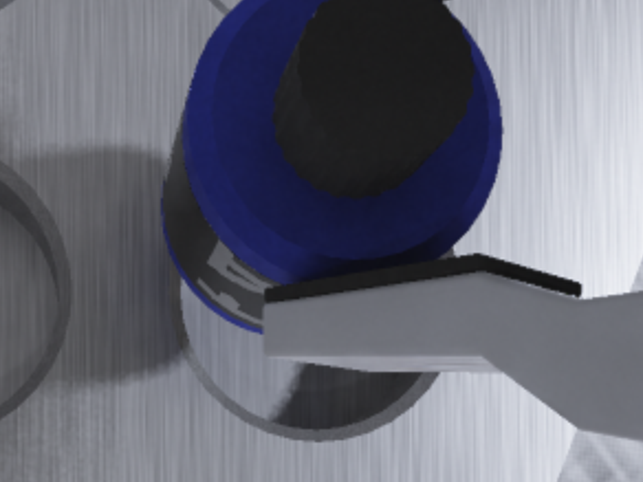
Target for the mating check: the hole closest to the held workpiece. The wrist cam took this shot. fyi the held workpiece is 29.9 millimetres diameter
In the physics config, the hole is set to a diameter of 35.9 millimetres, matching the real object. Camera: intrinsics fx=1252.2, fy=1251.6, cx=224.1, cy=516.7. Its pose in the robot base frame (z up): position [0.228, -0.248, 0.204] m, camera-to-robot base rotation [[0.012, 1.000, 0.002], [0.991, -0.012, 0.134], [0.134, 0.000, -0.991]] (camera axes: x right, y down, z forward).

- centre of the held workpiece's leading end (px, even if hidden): [285, 215]
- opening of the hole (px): [317, 293]
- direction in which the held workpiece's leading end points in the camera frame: [-0.13, 0.02, 0.99]
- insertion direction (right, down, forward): [-0.13, 0.00, 0.99]
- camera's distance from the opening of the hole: 16.8 cm
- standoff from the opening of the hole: 1.56 cm
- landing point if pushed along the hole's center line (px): [263, 243]
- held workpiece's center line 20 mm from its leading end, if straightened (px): [320, 168]

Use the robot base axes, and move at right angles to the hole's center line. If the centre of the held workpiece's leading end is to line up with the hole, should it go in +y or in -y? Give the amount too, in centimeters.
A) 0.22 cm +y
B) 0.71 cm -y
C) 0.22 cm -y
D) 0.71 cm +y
D

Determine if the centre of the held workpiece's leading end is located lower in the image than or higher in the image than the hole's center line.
higher

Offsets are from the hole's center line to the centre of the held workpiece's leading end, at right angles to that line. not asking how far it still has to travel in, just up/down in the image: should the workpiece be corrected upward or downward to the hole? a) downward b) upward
a

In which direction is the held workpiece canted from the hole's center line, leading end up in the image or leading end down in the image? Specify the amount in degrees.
down, 1 deg

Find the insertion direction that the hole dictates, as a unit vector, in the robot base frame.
[0.00, 0.00, -1.00]

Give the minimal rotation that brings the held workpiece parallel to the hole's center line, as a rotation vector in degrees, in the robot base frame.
[0, 1, 0]

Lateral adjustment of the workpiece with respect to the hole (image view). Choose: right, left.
Right

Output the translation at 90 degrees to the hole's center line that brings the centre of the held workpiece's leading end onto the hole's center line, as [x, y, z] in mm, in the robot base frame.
[6.4, 7.1, 0.0]
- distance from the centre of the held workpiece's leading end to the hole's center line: 0.95 cm
